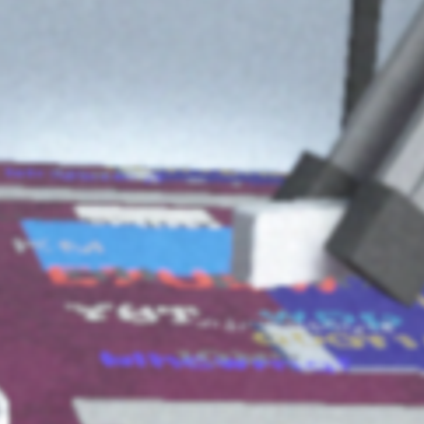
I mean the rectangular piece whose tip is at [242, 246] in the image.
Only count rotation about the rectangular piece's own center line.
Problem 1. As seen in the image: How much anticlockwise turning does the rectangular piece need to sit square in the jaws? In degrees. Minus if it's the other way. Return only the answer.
-7
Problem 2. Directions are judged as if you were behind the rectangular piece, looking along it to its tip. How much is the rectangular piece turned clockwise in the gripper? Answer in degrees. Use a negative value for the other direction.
7
